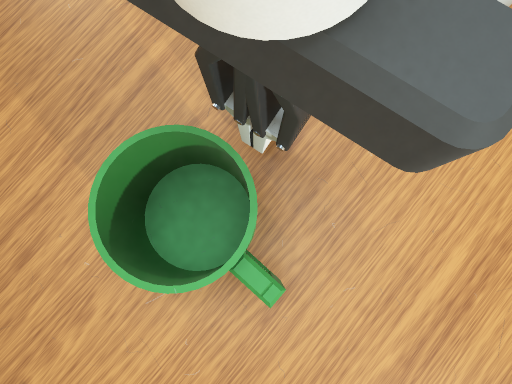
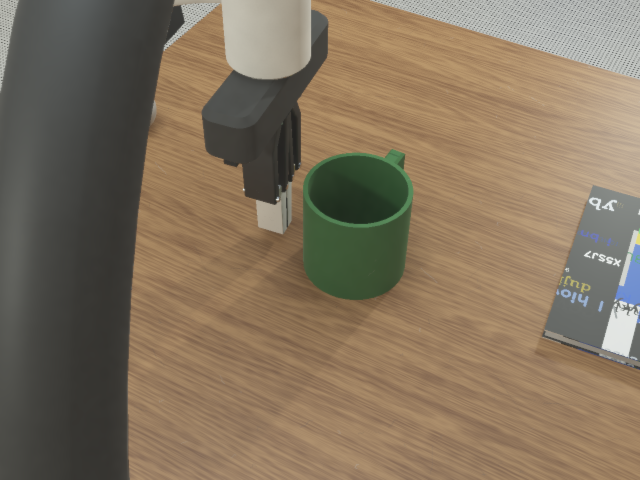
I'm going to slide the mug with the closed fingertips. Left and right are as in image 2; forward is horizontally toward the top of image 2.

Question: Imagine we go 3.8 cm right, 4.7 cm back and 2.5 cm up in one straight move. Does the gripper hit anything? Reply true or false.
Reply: true
